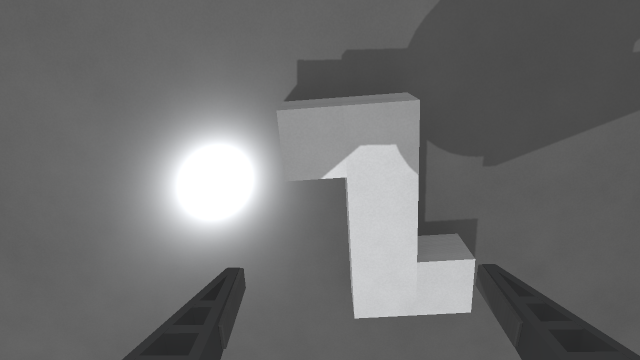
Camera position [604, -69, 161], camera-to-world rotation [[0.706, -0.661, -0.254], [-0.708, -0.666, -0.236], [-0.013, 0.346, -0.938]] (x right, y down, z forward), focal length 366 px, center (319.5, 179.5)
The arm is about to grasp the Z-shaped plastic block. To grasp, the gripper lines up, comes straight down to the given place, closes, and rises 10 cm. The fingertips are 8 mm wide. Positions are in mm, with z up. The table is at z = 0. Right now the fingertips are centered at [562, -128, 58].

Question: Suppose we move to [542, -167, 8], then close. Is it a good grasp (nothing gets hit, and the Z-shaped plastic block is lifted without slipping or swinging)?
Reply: No.
